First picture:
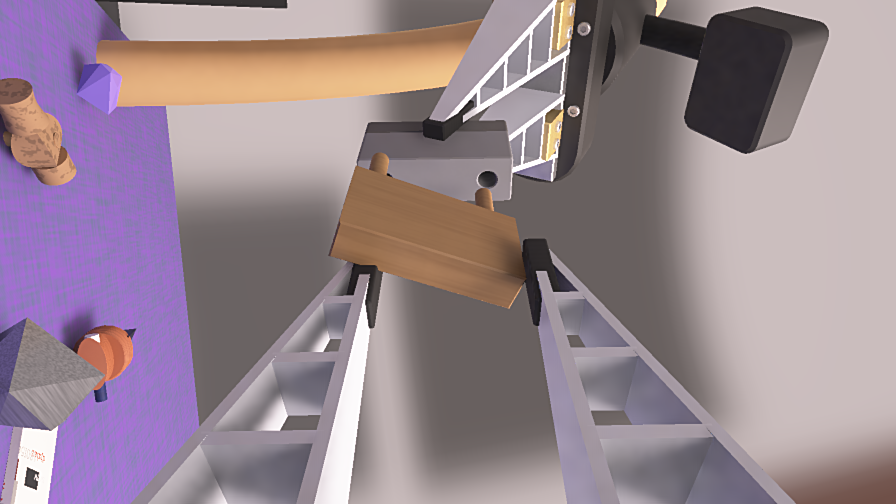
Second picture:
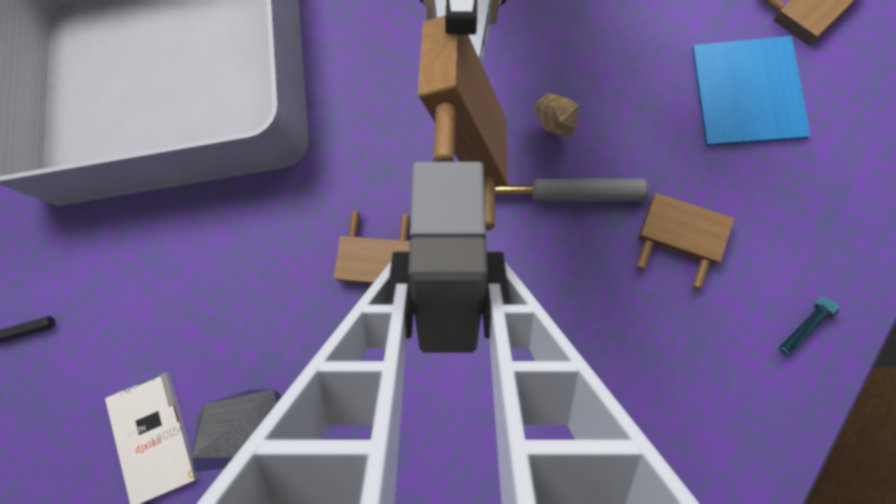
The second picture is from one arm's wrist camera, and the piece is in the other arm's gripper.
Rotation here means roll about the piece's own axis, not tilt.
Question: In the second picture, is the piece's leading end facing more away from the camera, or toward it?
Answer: Toward

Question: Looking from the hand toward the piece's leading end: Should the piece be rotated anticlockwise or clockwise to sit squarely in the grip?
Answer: Anticlockwise

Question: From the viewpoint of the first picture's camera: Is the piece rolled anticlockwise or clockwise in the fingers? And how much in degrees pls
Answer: 22° clockwise
